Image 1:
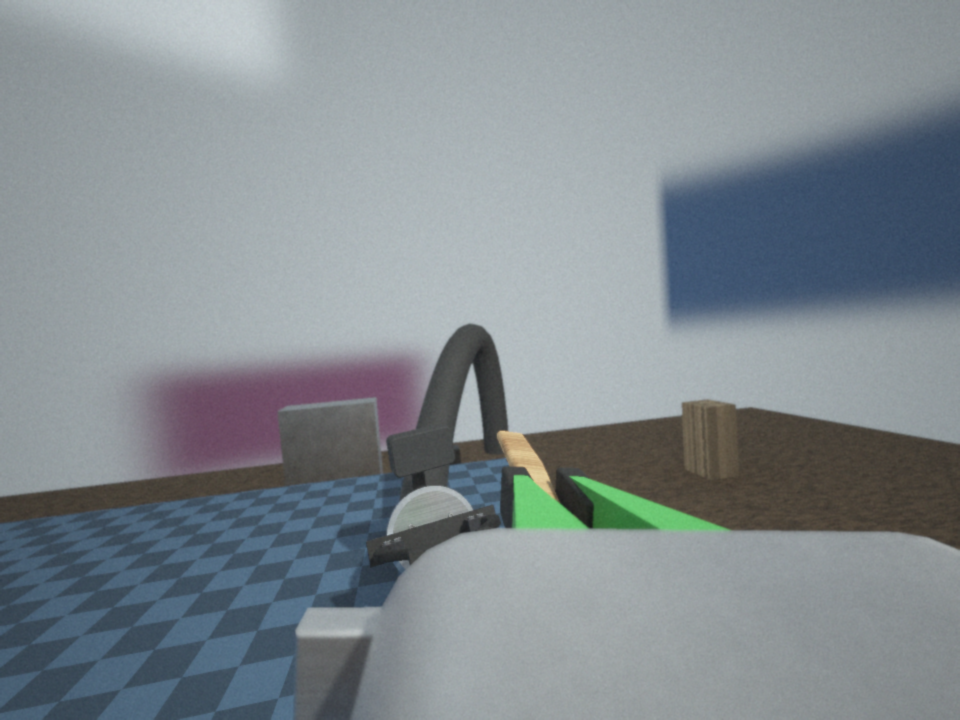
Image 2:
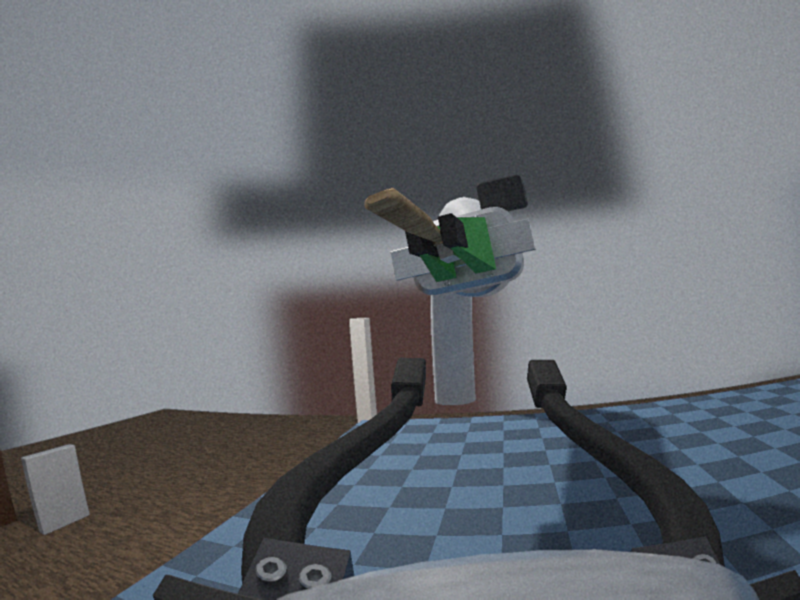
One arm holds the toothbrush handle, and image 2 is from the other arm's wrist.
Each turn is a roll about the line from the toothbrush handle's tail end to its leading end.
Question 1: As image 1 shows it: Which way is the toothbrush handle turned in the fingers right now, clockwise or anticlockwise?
clockwise
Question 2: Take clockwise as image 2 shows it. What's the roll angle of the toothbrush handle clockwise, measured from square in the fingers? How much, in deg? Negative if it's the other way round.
-6
